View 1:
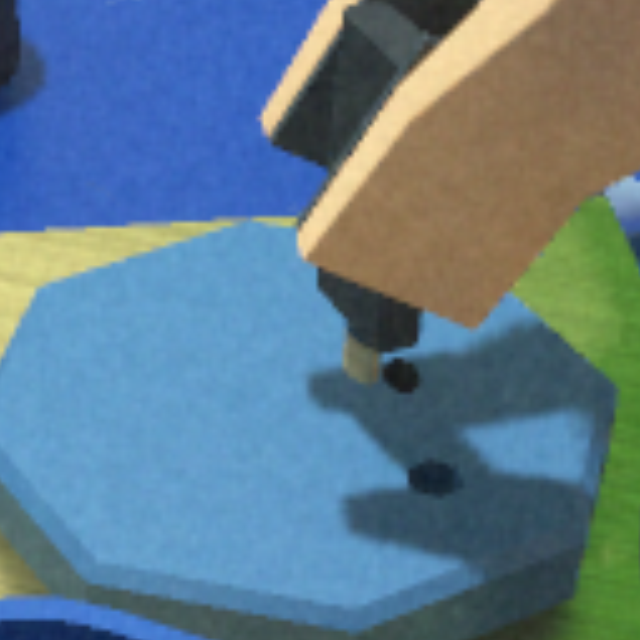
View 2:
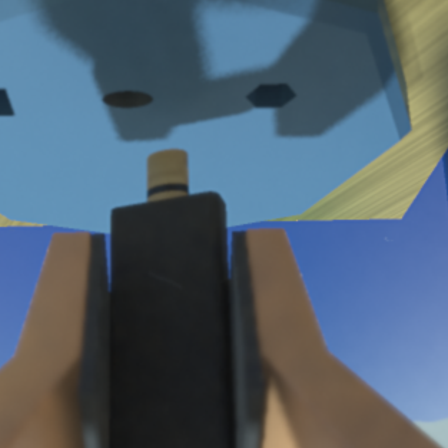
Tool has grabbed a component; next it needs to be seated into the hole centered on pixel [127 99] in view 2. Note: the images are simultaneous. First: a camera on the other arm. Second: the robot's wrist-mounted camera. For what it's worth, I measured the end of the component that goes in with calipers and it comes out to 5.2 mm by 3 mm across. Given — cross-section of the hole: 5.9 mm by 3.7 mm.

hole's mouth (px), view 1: x=401, y=375
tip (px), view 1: x=360, y=370
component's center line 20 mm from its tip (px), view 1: x=379, y=198
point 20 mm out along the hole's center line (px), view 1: x=415, y=209
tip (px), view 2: x=167, y=155
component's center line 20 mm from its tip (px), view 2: x=169, y=314
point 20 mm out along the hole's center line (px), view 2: x=127, y=263
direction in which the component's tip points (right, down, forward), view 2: [-0.01, -0.95, 0.33]
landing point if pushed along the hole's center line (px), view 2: x=166, y=122
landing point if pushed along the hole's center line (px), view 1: x=357, y=406

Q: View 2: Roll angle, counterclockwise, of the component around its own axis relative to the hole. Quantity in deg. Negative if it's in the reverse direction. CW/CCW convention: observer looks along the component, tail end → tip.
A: 19

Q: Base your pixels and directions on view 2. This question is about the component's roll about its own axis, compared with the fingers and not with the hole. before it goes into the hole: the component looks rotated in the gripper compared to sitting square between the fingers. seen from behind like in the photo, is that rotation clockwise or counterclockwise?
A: counterclockwise

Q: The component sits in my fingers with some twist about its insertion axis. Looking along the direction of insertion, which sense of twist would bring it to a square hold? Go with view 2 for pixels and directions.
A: Clockwise

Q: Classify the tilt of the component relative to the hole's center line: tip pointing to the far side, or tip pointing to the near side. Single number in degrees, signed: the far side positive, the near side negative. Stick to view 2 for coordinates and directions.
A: 2

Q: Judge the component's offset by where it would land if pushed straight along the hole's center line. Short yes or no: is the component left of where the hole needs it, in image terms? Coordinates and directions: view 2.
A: No

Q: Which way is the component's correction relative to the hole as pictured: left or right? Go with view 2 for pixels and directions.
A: Left

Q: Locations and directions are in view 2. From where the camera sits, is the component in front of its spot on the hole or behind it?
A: behind

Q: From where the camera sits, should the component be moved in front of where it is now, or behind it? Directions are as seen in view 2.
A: in front

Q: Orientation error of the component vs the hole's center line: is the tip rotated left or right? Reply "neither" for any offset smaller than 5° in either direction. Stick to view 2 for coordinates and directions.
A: neither
